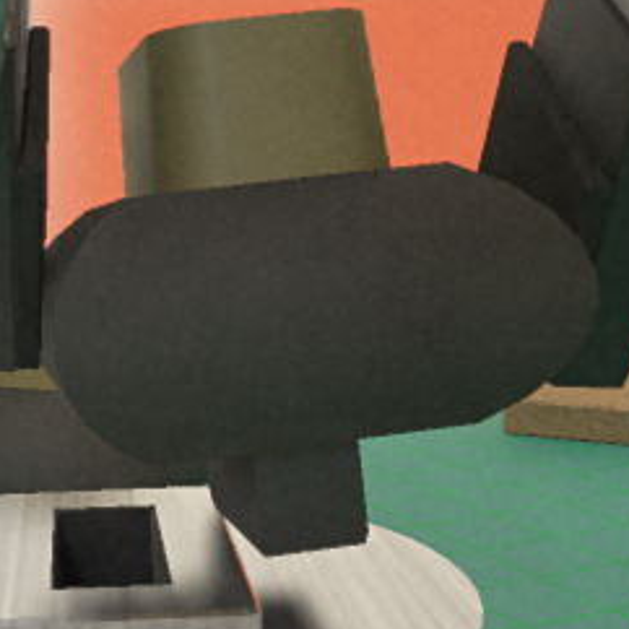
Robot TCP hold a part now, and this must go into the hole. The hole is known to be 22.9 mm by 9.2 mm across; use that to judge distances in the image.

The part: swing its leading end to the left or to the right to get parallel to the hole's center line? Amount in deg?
left, 5°
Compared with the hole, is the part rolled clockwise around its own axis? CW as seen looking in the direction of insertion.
no
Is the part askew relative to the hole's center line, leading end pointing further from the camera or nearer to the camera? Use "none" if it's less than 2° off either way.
nearer
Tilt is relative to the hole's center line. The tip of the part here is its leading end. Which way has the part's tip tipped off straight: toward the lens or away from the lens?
Toward the lens, by 4°.
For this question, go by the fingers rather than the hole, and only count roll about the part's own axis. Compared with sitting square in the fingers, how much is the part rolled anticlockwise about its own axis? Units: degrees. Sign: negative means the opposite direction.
+5
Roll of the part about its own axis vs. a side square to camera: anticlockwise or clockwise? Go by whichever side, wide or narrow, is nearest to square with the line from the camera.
anticlockwise
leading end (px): (283, 524)
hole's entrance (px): (107, 543)
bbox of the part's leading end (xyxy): [214, 496, 365, 558]
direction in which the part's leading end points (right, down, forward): [0.11, 0.99, 0.03]
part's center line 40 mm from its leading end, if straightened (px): (273, 73)
